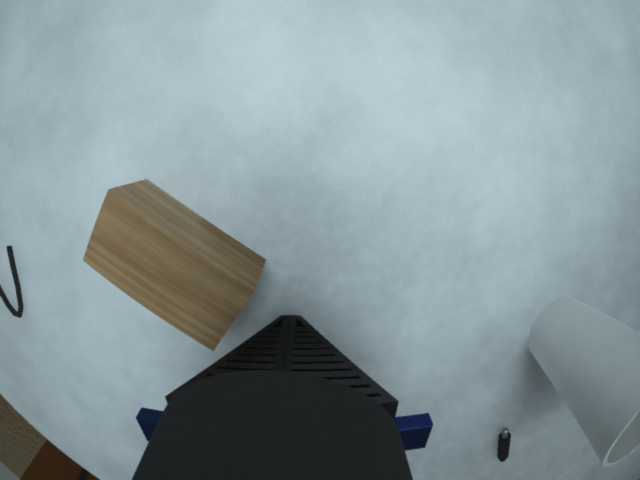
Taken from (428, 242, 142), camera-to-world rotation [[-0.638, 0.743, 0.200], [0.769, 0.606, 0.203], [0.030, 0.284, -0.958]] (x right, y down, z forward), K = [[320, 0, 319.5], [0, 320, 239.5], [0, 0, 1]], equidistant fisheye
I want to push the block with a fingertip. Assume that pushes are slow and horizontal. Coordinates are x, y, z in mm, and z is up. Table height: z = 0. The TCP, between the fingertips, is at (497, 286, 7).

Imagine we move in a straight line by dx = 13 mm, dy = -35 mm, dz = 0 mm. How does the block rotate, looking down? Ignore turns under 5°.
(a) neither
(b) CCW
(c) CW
c
